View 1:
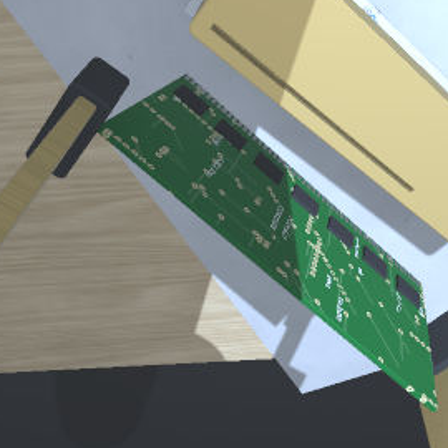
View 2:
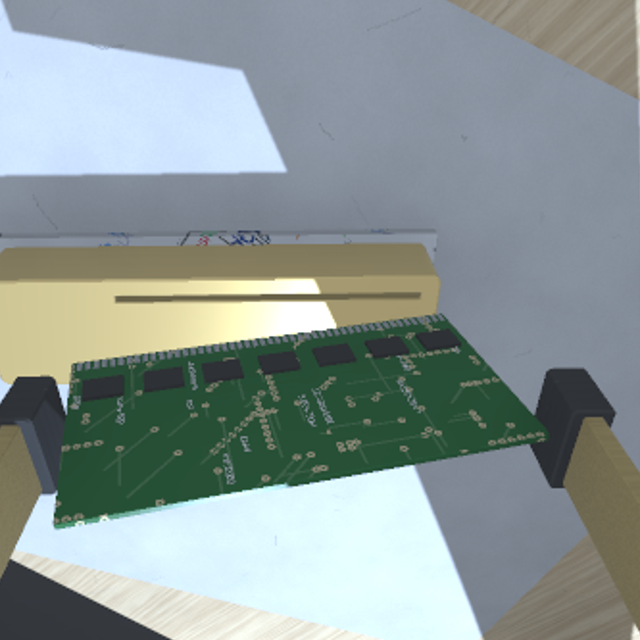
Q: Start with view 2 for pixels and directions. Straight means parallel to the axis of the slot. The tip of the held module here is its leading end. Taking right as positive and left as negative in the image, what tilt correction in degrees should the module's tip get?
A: 13°
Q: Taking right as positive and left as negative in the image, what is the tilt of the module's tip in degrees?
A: -13°
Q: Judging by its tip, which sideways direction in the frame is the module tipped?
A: Left
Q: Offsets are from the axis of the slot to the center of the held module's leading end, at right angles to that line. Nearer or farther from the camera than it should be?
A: nearer
